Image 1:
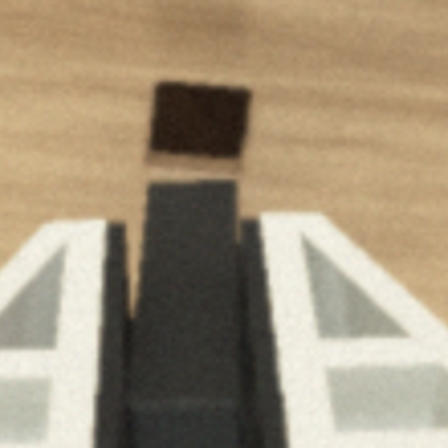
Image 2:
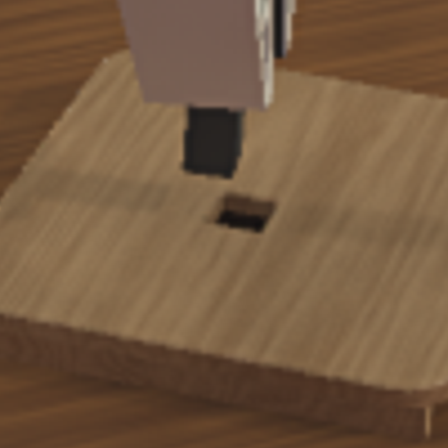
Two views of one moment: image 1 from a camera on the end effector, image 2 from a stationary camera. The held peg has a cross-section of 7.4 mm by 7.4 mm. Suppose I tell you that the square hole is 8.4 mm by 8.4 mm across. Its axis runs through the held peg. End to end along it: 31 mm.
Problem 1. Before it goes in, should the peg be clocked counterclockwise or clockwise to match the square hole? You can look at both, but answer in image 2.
clockwise
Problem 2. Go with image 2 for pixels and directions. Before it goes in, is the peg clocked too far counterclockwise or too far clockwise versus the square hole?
counterclockwise
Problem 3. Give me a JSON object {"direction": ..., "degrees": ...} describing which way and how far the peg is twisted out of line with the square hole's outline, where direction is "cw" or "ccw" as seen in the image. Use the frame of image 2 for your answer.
{"direction": "ccw", "degrees": 8}
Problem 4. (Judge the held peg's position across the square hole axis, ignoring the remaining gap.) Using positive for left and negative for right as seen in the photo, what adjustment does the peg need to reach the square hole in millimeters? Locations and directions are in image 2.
-4 mm
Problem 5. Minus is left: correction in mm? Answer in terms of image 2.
4 mm
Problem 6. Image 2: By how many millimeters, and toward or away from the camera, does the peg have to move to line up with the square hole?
1 mm toward the camera.
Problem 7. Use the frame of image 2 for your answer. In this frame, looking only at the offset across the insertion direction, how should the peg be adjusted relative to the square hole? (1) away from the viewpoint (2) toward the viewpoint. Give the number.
2
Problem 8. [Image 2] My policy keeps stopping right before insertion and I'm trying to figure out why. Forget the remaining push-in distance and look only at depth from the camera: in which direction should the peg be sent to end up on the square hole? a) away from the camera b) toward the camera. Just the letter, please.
b
